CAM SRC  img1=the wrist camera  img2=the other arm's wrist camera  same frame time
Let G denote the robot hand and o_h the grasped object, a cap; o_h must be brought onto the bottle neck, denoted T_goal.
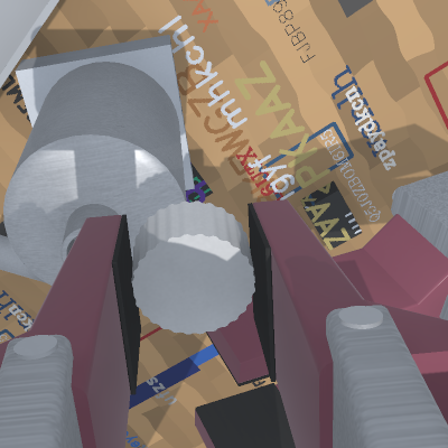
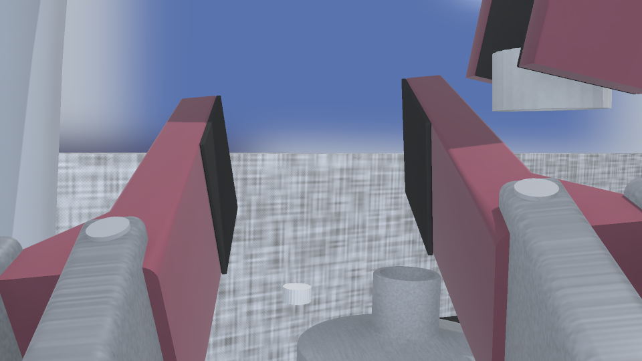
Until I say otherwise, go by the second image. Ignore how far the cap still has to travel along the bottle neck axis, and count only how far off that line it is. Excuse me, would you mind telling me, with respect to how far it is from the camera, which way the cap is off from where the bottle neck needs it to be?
Too near the camera
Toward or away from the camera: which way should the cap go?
Away from the camera
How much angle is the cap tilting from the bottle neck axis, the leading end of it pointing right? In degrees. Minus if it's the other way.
3
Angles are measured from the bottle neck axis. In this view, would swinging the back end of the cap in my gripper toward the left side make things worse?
Yes
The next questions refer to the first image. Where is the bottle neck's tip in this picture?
(92, 255)
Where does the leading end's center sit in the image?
(191, 252)
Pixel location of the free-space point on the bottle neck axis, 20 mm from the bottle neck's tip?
(85, 297)
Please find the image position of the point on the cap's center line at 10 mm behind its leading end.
(193, 281)
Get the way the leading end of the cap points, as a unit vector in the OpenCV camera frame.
[-0.05, -0.61, 0.79]
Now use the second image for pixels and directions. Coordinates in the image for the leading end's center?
(550, 109)
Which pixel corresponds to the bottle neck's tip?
(407, 273)
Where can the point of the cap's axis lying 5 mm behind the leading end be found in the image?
(550, 84)
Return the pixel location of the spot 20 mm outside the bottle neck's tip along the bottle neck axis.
(410, 191)
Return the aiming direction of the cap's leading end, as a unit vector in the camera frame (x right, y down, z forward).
[0.02, 1.00, 0.08]
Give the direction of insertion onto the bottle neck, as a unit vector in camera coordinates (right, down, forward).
[-0.03, 1.00, 0.09]
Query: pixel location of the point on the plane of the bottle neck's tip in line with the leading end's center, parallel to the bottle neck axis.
(538, 303)
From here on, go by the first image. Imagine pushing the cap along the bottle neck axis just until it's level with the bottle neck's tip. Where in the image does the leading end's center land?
(183, 169)
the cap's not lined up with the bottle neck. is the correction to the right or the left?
to the left
